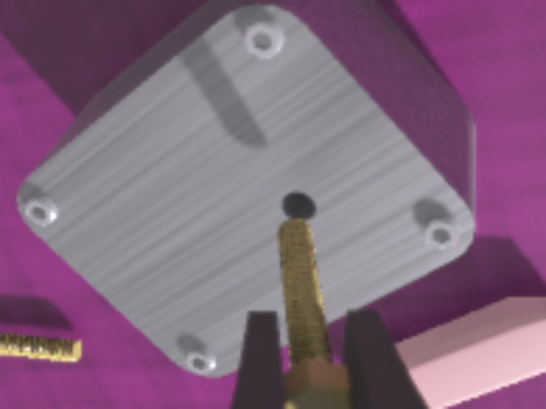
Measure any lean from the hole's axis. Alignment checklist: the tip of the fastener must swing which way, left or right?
right
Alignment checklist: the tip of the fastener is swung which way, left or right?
left
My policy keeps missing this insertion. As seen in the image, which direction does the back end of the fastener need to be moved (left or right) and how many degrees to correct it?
Left, 14 degrees
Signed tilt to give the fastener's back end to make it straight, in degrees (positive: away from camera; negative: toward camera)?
+8°
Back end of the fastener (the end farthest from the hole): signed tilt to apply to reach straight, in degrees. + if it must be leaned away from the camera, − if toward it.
8°
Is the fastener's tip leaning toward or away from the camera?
It's leaning away from the camera.
